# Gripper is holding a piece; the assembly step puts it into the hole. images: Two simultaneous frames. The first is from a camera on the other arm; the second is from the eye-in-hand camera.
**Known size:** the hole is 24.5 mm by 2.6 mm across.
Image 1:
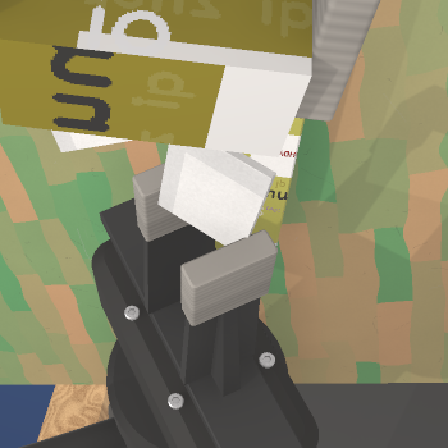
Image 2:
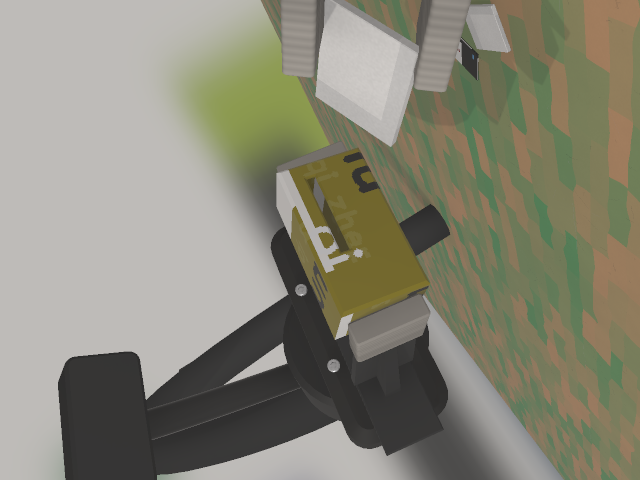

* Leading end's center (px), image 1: [224, 146]
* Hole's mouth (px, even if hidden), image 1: [177, 108]
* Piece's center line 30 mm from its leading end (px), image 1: [201, 222]
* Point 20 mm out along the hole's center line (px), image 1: [165, 175]
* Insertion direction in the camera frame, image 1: [0.03, -0.42, -0.91]
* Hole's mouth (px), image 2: [327, 212]
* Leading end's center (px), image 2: [354, 119]
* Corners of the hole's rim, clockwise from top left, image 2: [306, 178], [315, 175], [349, 248], [341, 251]
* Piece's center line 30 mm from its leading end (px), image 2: [371, 29]
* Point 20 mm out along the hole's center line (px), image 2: [333, 173]
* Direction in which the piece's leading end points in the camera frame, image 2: [-0.06, 0.44, 0.90]
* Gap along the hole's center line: 22 mm
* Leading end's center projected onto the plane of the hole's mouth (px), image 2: [345, 168]
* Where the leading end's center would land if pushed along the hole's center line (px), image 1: [246, 69]
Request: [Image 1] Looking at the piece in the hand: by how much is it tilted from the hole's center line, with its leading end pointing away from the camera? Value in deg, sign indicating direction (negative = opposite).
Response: 0
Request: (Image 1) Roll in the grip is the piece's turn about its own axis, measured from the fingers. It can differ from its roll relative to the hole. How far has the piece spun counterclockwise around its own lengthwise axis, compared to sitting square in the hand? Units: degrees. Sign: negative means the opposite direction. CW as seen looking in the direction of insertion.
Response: -31
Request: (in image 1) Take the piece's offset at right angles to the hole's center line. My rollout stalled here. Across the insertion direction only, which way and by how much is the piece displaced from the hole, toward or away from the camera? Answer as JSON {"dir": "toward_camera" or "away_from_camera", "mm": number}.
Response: {"dir": "away_from_camera", "mm": 12}
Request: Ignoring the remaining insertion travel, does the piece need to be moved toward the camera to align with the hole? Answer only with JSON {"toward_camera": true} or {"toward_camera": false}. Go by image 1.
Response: {"toward_camera": true}
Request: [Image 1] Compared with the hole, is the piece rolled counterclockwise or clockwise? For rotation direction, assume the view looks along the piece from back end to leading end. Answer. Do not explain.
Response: Counterclockwise
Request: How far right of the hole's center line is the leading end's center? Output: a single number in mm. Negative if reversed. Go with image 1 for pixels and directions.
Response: 10
